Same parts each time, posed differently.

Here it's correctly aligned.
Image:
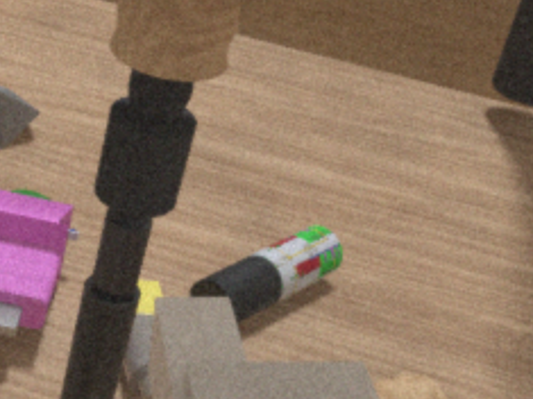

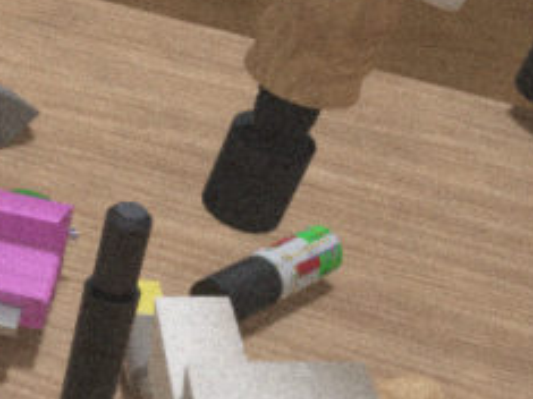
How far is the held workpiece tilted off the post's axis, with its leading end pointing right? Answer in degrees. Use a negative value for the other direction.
-6
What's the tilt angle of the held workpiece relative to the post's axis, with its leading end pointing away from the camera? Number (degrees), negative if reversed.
+2
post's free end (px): [131, 209]
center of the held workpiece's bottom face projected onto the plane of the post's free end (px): [236, 220]

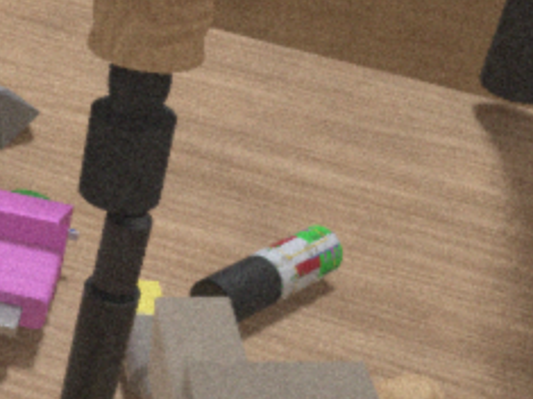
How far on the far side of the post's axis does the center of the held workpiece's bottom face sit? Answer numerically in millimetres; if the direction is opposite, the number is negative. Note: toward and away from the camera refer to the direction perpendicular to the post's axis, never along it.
+0.6
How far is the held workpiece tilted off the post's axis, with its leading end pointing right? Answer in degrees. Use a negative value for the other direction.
+2
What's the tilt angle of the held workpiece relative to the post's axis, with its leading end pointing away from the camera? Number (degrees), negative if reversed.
-2
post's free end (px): [131, 209]
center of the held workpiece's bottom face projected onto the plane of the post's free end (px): [116, 205]

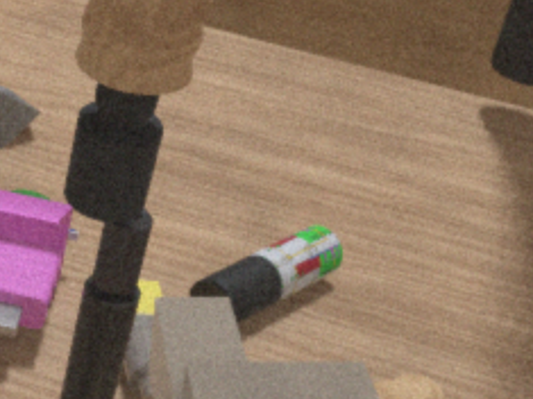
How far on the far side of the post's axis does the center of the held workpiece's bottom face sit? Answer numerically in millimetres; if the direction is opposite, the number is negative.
+1.2
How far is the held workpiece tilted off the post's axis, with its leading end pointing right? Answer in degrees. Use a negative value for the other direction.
0
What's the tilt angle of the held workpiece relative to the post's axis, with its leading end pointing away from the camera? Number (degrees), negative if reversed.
+4
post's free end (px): [131, 209]
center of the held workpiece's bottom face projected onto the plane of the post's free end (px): [103, 200]
